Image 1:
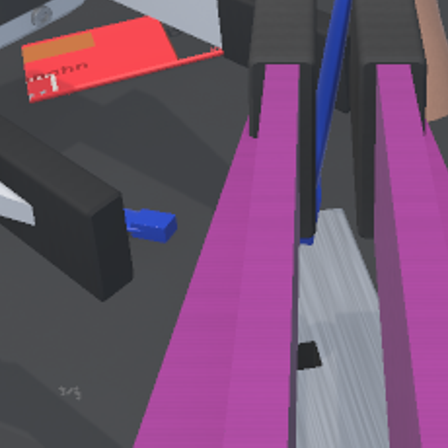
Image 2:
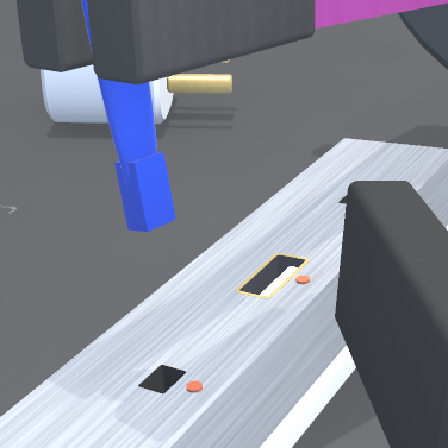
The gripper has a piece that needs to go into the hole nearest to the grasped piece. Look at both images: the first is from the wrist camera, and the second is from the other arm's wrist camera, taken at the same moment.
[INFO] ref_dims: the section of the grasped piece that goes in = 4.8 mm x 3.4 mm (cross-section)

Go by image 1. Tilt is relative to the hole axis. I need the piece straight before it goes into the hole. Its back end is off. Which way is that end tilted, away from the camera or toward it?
Toward the camera.
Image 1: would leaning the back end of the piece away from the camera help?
yes
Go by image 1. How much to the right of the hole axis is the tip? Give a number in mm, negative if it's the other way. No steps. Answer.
-0.4
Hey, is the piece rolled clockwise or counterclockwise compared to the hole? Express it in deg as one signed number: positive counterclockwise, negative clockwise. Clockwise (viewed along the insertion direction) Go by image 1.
-9
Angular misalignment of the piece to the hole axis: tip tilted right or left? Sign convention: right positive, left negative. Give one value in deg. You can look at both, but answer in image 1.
-10
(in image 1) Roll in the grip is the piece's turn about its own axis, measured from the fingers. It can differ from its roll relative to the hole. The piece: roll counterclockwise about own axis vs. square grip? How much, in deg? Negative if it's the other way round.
3
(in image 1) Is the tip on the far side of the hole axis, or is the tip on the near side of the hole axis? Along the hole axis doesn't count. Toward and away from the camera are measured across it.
near side
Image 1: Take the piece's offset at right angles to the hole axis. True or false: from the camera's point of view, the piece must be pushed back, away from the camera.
True
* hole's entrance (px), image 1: [306, 355]
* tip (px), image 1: [300, 233]
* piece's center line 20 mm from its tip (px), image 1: [322, 114]
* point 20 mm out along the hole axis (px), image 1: [303, 236]
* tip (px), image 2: [152, 225]
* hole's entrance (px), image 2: [162, 378]
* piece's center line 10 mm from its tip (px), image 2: [136, 141]
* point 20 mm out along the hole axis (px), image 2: [143, 237]
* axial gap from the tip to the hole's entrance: 21.2 mm
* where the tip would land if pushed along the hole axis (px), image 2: [171, 375]
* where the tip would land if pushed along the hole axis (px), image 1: [303, 361]
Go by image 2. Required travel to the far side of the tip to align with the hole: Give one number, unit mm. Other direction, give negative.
-0.4
